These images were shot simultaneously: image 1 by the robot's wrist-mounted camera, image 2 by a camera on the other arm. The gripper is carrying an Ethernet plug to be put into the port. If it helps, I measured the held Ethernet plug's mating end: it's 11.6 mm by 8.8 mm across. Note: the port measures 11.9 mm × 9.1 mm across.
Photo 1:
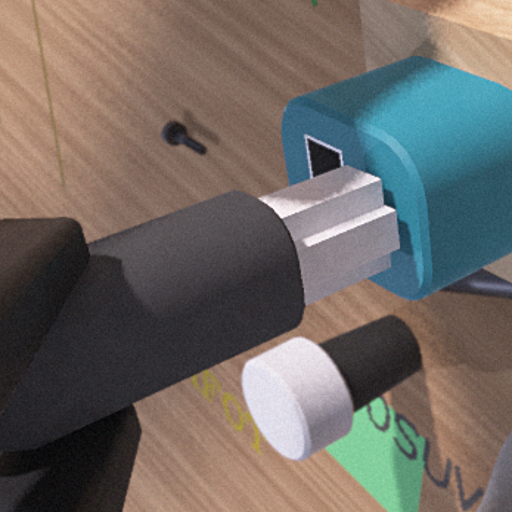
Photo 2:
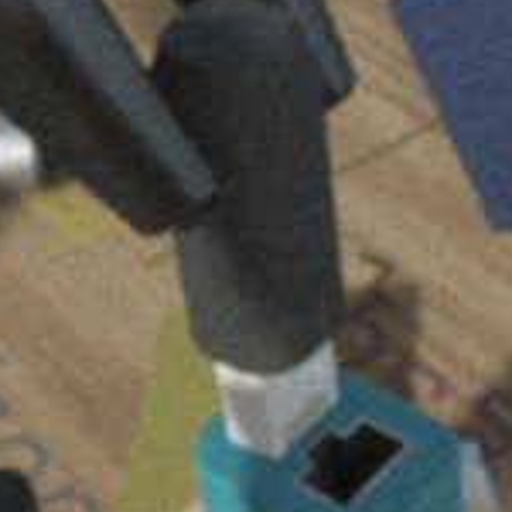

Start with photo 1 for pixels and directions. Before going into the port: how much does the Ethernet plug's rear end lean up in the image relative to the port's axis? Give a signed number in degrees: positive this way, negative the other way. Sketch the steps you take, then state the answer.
Leading end at (370,215)
30 mm back along its center line: (148,307)
If it were straight, that would be at (149,313)
The difference has a component of 6.0 px up in the image
At about 9.5 px/mm, that's 6.0 / 9.5 = 0.6 mm
Its rear end leans asin(0.6 / 30) = 1° that way, so its leading end points down in the image
Final answer: 1
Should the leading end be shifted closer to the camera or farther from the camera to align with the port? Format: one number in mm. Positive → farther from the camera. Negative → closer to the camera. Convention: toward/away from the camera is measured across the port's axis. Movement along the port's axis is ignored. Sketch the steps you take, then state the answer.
Photo 1: leading end at (370,215), port at (329,188)
Photo 2: leading end at (284,420), port at (353,462)
Let g be the gap along the axis, d the offset away from photo 1's camera, and s the offset downward in photo 1
s ≈ 5.1 mm
In photo 1 it looks -3.3 mm out along the axis: 0.87 g + 0.49 d - 0.01 s = -3.3
In photo 2 it looks -7.5 mm across the axis (right is positive): 0.98 d + 0.19 s = -7.5
Solving: g = 1.1 mm, d = -8.6 mm
Final answer: 8.6
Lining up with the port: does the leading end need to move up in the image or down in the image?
Up
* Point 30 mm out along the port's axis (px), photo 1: (114,277)
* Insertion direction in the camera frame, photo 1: [0.72, -0.41, 0.56]
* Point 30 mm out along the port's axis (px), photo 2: (336,260)
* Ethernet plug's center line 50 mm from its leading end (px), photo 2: (229,55)
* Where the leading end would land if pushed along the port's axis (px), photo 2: (285,427)
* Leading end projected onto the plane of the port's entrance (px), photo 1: (378,212)
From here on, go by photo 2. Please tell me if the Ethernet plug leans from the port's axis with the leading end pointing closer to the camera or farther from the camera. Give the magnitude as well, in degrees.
Farther, 1 deg
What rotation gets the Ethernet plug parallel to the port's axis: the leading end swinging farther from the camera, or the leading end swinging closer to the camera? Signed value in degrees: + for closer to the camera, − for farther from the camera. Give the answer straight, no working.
1
